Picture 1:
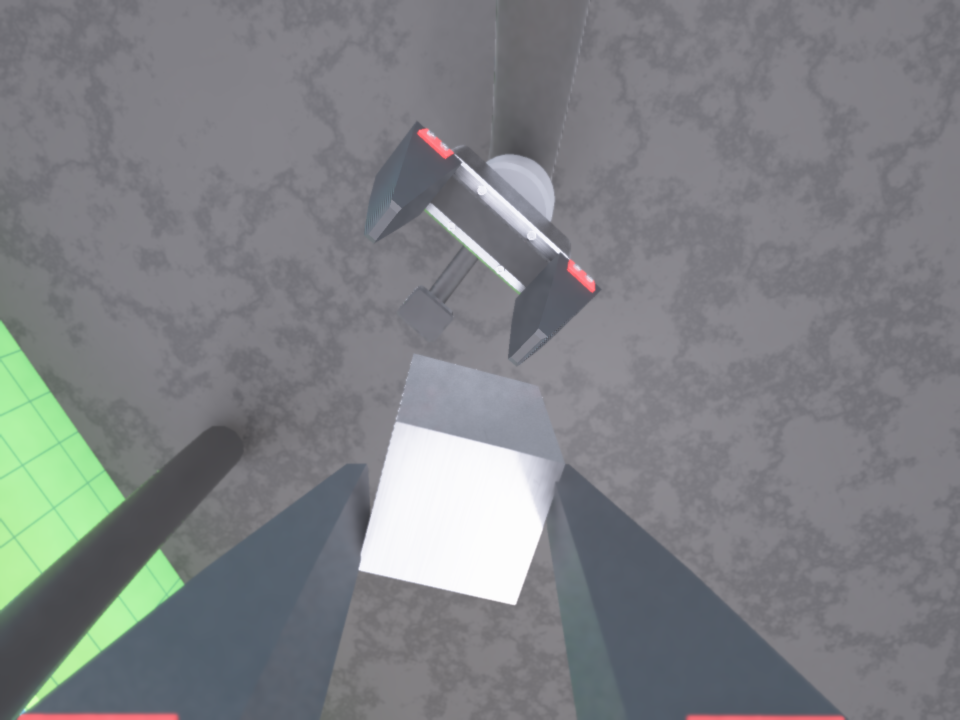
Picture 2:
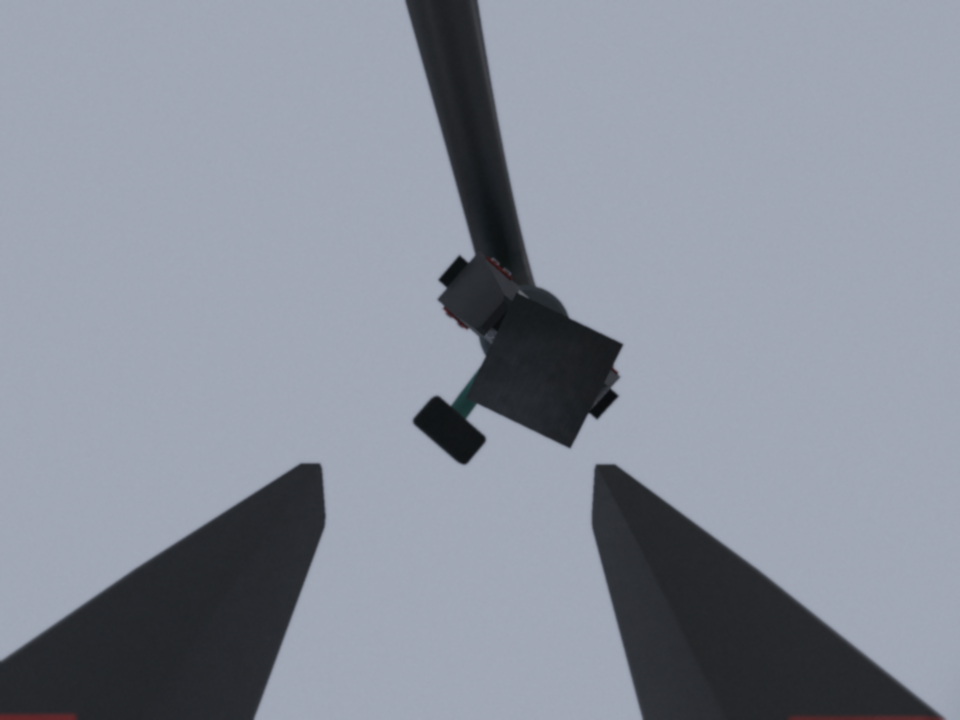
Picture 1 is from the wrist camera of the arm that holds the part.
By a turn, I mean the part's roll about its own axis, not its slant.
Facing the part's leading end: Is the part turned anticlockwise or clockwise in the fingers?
anticlockwise

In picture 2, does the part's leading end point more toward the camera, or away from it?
toward

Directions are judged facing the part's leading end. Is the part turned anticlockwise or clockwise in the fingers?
anticlockwise

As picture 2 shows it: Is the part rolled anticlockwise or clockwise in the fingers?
anticlockwise

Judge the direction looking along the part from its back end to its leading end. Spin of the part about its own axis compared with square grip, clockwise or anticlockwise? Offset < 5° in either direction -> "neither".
clockwise
